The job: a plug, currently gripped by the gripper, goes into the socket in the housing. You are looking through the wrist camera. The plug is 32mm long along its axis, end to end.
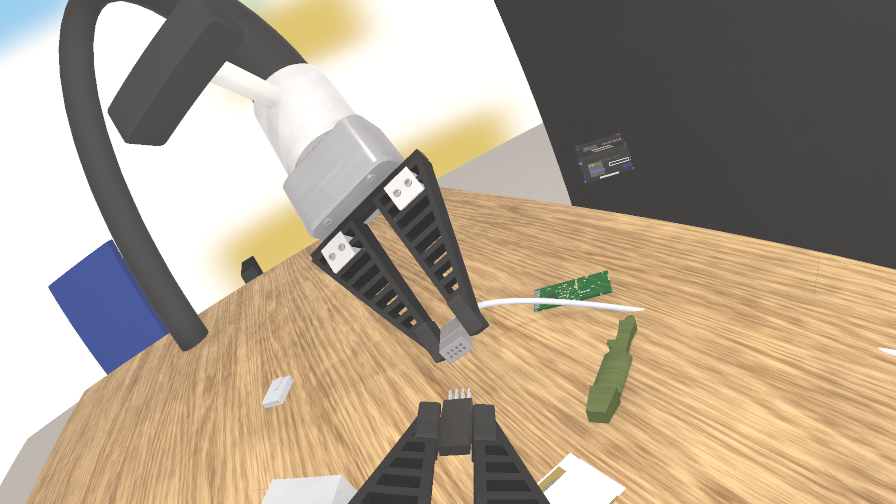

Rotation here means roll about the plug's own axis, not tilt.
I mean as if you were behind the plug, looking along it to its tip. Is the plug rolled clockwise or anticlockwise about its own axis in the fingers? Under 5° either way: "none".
Anticlockwise
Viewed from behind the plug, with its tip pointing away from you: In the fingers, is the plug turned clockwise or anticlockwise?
Anticlockwise
